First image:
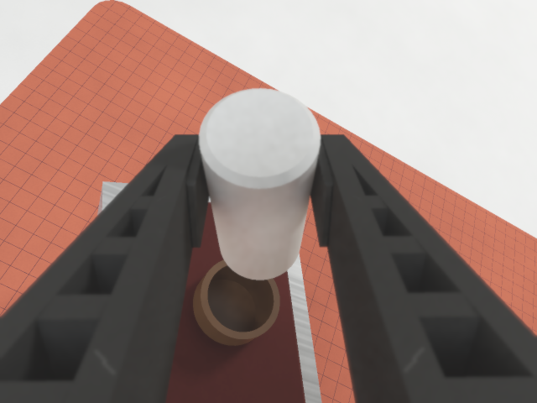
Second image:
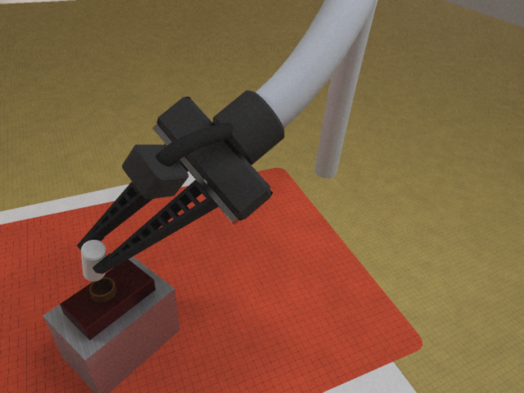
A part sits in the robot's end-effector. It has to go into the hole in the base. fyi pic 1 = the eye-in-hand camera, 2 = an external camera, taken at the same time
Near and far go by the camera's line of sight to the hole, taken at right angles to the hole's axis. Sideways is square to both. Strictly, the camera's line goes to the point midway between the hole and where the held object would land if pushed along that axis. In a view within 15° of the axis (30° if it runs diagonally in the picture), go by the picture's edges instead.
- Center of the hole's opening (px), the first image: [241, 296]
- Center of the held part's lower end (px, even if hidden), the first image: [260, 243]
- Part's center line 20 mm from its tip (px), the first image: [259, 204]
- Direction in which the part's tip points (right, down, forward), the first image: [-0.01, 0.46, 0.89]
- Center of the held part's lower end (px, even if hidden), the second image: [94, 272]
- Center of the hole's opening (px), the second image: [102, 286]
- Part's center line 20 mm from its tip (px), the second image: [94, 262]
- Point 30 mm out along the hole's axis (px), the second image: [96, 265]
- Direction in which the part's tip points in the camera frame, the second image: [-0.30, 0.56, 0.77]
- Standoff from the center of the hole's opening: 29 mm
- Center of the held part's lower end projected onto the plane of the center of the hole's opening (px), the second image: [100, 292]
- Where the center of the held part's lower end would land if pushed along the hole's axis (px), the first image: [224, 280]

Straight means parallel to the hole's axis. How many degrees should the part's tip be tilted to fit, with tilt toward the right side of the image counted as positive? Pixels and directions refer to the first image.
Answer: -20°

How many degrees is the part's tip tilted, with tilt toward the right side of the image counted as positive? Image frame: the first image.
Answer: 20°

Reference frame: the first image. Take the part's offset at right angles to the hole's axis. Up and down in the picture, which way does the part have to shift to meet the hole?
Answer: Down

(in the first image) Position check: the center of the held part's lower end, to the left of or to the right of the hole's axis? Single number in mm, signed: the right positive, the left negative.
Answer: -5

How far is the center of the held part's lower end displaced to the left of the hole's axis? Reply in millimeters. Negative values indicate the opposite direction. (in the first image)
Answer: 5

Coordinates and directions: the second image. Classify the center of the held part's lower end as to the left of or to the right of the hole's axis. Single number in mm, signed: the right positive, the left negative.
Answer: -3

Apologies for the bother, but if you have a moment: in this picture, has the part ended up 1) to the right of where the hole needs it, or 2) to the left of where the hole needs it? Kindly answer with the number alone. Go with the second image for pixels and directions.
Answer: 2

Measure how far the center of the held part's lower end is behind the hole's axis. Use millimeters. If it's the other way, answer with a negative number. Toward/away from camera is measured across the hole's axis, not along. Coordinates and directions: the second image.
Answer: -6
